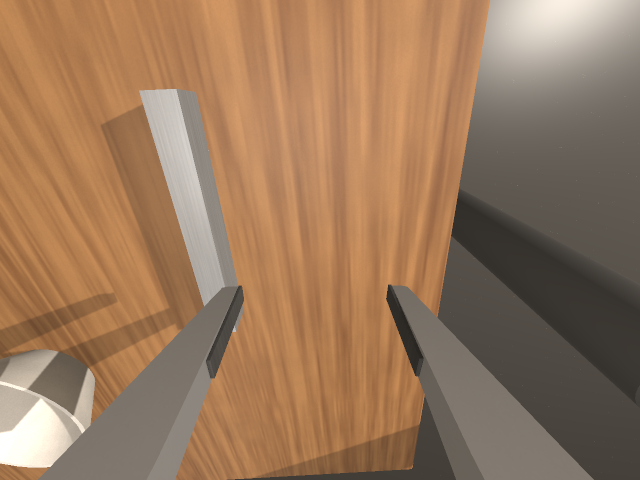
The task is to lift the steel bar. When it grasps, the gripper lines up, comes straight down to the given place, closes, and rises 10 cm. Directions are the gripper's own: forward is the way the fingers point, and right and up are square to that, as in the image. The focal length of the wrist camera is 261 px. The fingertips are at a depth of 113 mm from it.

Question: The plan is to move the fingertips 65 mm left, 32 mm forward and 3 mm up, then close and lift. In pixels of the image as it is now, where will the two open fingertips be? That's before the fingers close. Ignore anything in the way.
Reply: (134, 250) and (251, 250)

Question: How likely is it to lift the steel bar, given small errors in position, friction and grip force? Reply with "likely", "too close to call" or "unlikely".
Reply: unlikely

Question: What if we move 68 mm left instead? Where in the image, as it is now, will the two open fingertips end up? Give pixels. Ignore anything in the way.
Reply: (82, 293) and (229, 292)
